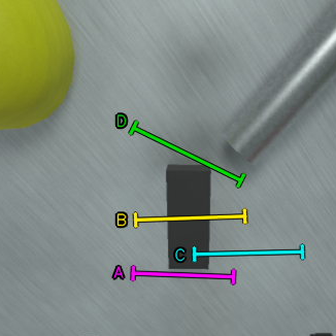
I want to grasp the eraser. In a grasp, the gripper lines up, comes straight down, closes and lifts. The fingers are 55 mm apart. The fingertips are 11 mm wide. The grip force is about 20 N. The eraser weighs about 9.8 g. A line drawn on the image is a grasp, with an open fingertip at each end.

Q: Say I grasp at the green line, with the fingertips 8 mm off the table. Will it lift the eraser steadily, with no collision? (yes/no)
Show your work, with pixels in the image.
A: Open fingertips: [133, 127] and [240, 180]
Way in: clear.
The fingers overlap it by 3 mm from their tips.
They only catch its edge, so the first finger pushes it aside.
Answer: no
